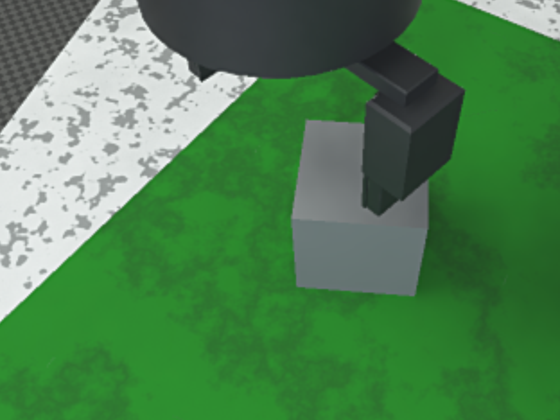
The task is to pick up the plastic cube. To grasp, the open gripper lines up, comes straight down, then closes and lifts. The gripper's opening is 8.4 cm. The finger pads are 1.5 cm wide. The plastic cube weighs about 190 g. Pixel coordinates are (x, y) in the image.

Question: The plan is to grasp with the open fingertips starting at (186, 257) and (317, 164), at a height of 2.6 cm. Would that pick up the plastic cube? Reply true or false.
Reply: false
